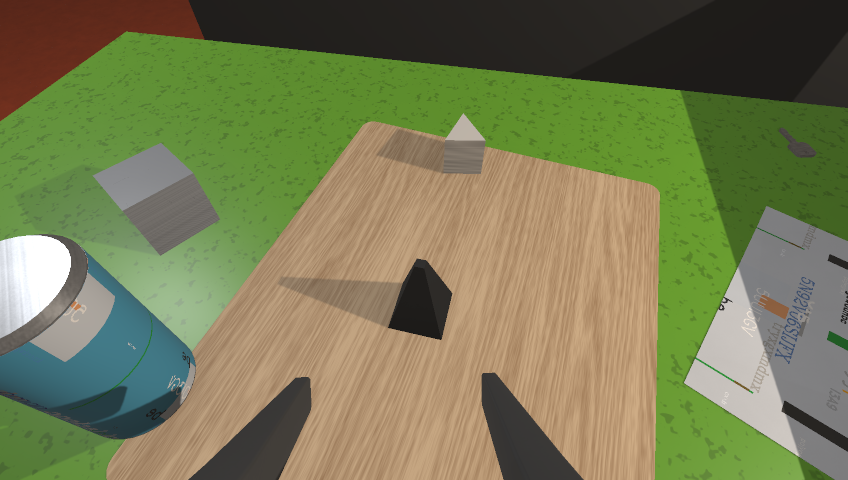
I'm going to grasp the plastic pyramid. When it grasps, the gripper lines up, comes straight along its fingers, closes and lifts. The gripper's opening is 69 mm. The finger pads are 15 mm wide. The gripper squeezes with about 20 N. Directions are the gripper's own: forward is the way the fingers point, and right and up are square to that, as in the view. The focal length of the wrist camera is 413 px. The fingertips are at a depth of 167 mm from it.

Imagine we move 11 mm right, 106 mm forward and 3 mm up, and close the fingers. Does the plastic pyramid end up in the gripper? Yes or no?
No

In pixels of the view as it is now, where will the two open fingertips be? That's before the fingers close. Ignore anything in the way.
(368, 310) and (473, 308)
